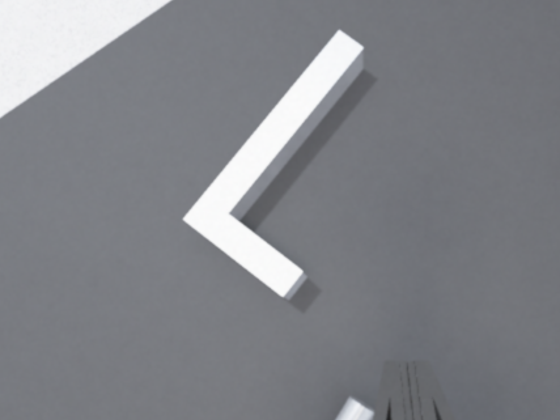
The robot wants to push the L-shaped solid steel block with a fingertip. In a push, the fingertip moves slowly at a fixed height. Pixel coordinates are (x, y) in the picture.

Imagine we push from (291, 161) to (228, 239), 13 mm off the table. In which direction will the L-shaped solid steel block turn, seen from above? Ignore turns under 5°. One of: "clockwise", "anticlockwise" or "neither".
neither
